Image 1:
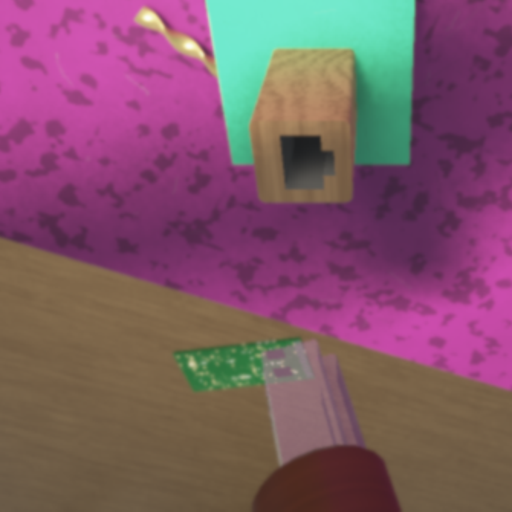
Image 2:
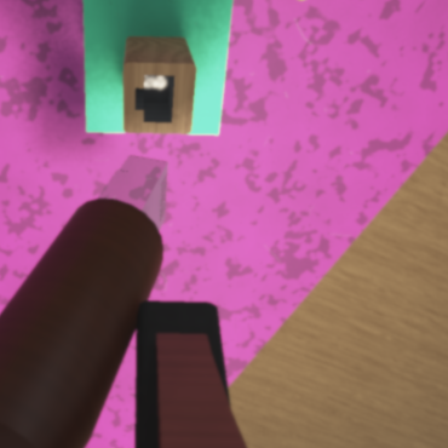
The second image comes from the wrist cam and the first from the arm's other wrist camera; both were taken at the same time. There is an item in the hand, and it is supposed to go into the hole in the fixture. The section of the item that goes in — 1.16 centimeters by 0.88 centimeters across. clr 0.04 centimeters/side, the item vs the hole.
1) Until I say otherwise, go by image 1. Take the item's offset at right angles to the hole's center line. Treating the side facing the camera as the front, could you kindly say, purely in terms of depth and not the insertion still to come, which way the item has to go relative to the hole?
Toward the back

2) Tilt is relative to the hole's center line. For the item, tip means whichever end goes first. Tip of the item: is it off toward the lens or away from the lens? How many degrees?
Away from the lens, 7.7°

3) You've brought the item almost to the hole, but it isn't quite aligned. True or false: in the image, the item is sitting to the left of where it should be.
False

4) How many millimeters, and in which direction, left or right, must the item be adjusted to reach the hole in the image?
3 mm, left

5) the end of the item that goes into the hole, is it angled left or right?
left

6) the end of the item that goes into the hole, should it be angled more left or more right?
right
